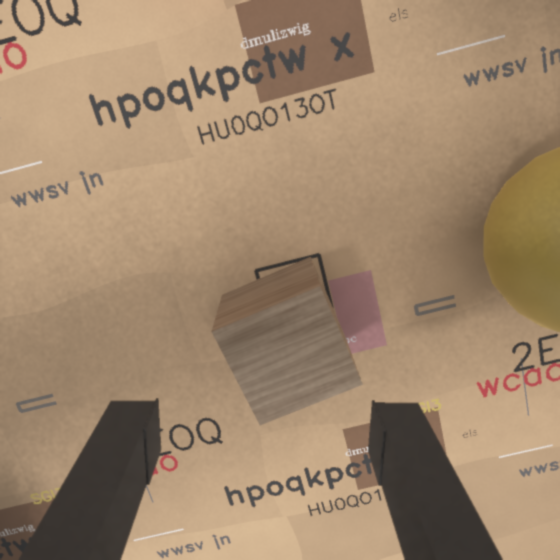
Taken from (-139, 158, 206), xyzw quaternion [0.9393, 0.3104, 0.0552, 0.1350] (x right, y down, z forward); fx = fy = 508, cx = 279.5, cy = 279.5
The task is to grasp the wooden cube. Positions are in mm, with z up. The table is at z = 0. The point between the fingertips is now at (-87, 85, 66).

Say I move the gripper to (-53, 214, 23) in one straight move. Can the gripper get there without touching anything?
No

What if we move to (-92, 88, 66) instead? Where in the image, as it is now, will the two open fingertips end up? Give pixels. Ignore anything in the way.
(151, 409) and (363, 410)

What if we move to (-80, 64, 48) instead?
(153, 446) and (336, 447)

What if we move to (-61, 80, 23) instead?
(227, 405) and (389, 406)

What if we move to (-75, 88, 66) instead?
(197, 436) and (404, 437)

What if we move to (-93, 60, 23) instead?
(136, 400) and (299, 401)

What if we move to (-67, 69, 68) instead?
(181, 494) and (383, 494)

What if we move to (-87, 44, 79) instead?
(77, 543) and (292, 543)

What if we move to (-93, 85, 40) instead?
(159, 374) and (342, 376)
